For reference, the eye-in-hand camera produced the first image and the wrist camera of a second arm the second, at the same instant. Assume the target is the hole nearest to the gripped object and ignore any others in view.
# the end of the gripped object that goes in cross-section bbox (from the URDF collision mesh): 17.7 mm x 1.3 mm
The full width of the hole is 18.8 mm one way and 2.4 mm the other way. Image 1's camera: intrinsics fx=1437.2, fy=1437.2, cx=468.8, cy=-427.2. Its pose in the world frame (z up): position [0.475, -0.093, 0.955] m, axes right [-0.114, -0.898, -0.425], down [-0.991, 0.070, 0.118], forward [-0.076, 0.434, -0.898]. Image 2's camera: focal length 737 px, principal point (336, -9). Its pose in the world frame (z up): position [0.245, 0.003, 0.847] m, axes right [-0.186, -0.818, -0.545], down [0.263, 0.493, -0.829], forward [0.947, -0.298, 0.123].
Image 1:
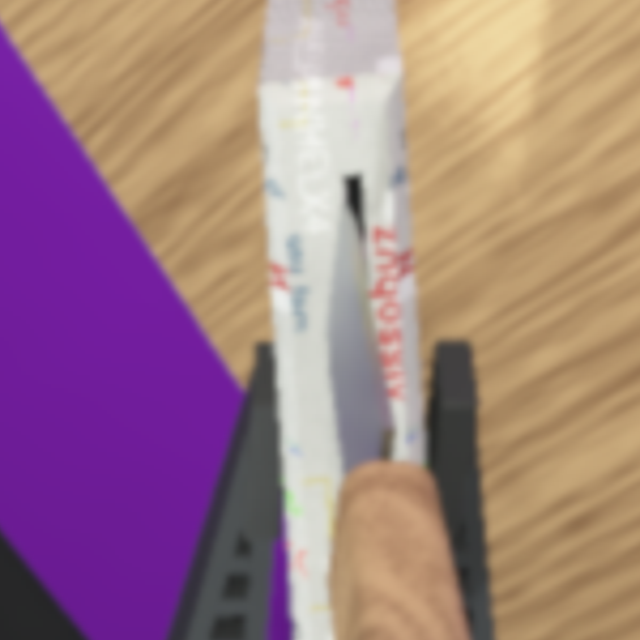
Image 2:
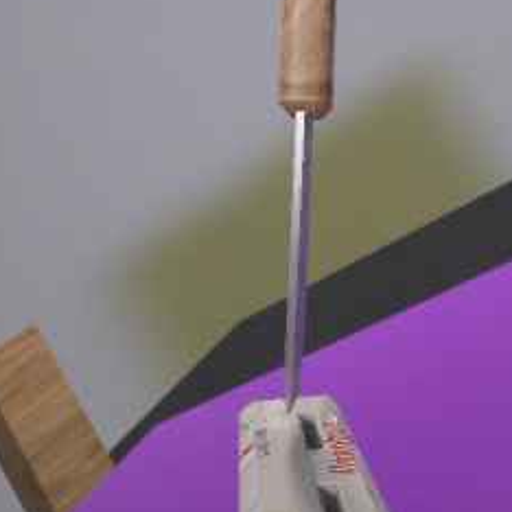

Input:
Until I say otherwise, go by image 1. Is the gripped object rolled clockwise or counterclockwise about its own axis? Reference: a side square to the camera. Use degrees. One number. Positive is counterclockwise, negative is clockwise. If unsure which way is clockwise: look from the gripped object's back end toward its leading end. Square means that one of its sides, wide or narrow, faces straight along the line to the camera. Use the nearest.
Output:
-15
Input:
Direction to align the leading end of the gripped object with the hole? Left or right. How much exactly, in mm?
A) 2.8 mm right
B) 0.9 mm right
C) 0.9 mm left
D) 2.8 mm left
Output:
A
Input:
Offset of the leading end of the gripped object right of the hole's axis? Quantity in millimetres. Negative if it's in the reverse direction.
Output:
-2.8
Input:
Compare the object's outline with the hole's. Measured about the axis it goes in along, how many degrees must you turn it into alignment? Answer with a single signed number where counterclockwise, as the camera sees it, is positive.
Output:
+10 degrees
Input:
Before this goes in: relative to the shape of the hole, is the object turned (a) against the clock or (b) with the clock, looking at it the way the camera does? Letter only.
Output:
b
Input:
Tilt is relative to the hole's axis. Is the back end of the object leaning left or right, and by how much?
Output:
Right, 5°
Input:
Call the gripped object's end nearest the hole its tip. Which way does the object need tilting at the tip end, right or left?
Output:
Right
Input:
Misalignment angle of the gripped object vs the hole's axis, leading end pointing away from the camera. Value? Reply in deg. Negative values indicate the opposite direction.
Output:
0
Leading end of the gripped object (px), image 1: (336, 260)
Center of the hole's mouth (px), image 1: (357, 246)
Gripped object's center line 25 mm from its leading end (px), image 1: (356, 382)
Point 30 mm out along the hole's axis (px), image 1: (362, 394)
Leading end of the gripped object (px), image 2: (292, 401)
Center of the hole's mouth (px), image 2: (310, 428)
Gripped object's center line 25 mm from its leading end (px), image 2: (300, 240)
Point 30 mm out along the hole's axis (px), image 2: (303, 233)
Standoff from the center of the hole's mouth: 4.0 mm
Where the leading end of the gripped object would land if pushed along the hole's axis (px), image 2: (293, 429)
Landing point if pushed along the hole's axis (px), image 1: (336, 243)
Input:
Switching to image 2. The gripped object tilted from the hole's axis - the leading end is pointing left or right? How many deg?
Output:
5° left
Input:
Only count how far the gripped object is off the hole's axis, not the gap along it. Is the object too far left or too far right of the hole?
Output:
left
